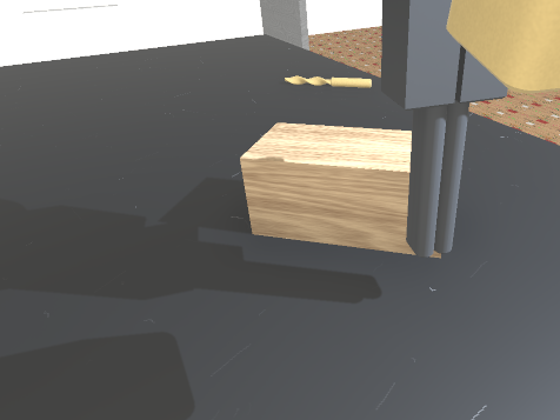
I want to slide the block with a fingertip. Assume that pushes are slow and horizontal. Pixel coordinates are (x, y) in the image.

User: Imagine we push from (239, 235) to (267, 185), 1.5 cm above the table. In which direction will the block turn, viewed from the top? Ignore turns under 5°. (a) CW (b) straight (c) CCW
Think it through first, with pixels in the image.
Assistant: In the image, it goes mostly up.
The center of mass is at (351, 184). Projected to the push's height, it's at (352, 199).
The push's line passes left of the center of mass.
Pushing up, left of the center of mass, turns it clockwise.
Answer: a
